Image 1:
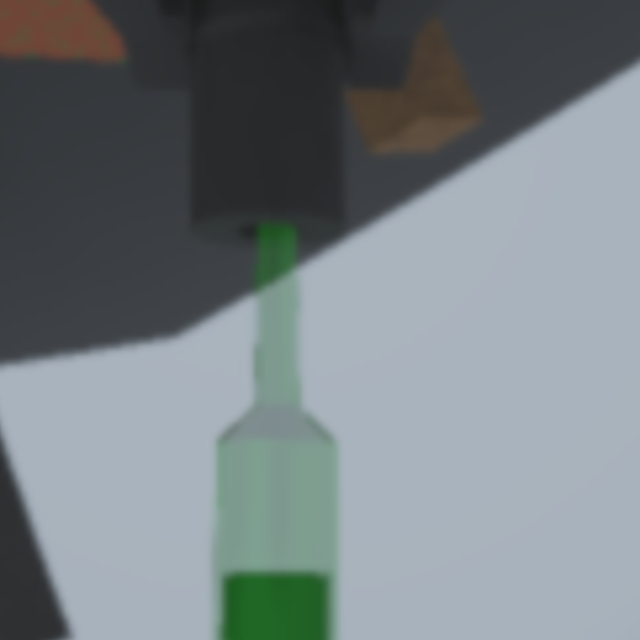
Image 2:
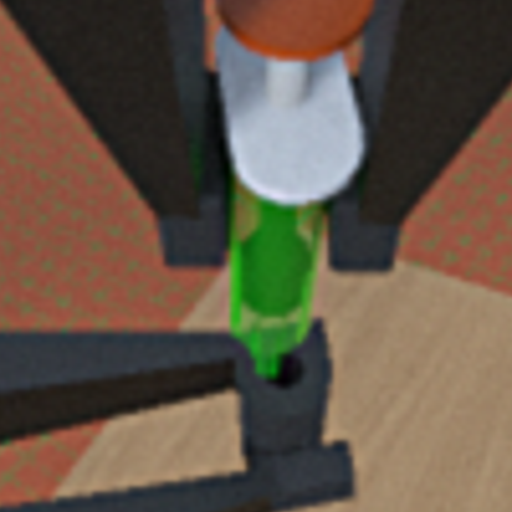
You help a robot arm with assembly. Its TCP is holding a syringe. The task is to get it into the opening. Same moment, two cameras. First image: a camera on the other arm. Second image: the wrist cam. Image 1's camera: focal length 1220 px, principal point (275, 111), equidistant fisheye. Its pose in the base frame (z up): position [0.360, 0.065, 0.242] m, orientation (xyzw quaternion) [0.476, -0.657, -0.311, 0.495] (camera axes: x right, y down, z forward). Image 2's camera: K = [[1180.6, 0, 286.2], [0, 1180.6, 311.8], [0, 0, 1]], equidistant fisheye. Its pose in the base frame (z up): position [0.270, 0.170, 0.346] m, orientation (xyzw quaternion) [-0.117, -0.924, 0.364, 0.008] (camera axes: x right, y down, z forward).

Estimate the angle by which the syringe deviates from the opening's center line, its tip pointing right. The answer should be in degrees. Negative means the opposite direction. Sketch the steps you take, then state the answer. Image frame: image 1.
Tip at (277, 227)
30 mm back along its center line: (276, 577)
If it were straight, that would be at (277, 578)
The difference has a component of 1.5 px left
At about 12.09 px/mm, that's 1.5 / 12.09 = 0.1 mm
Its rear end leans asin(0.1 / 30) = 0° that way
So: 0
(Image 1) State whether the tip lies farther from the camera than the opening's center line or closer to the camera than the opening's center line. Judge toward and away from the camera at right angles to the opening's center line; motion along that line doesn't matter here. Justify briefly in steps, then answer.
Image 1: tip at (277, 227), opening at (268, 231)
Image 2: tip at (266, 366), opening at (283, 369)
Let g be the gap along the axis, d the offset away from image 1's camera, and s the offset to the right in image 1
s ≈ 0.8 mm
In image 1 it looks -0.4 mm out along the axis: 0.97 g + 0.22 d = -0.4
In image 2 it looks -2.5 mm across the axis (right is positive): 0.98 d - 0.21 s = -2.5
Solving: g = 0.1 mm, d = -2.4 mm
So: closer
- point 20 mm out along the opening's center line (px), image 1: (267, 458)
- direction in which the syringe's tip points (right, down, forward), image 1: [0.00, -0.96, 0.29]
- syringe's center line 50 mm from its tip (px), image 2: (278, 203)
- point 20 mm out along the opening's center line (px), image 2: (285, 316)
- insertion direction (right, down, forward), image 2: [-0.01, 0.38, 0.92]
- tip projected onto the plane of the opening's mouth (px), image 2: (266, 366)
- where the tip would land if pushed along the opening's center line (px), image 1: (277, 225)
